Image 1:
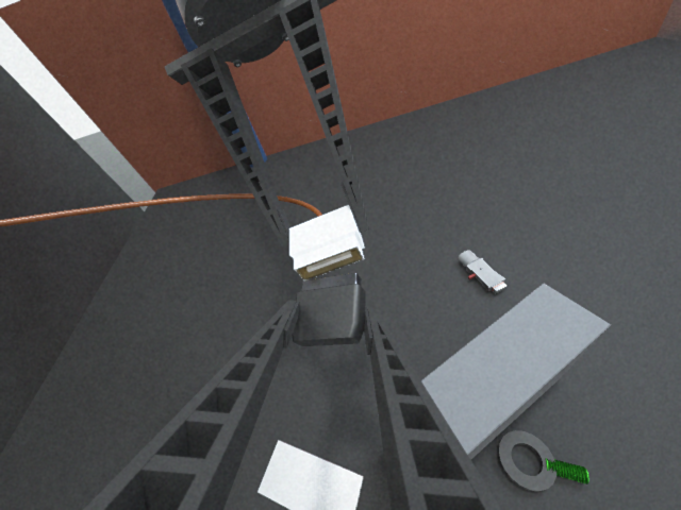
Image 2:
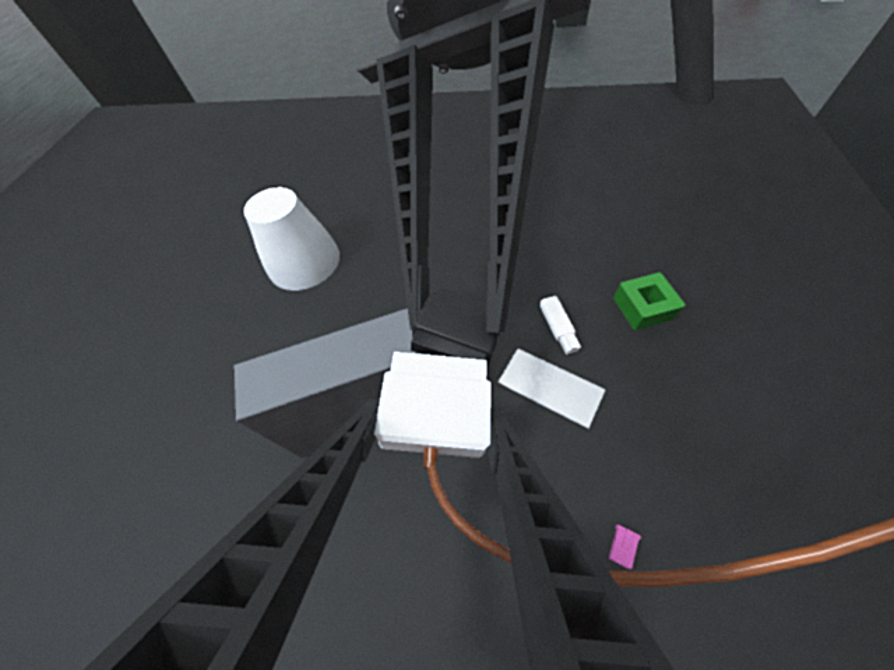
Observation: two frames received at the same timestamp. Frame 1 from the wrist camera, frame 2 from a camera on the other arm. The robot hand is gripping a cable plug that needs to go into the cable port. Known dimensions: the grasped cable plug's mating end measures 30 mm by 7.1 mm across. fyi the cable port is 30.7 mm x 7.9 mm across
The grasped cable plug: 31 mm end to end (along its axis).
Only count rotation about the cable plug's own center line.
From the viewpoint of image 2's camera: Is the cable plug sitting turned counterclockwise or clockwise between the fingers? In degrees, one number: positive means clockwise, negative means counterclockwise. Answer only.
+27.6
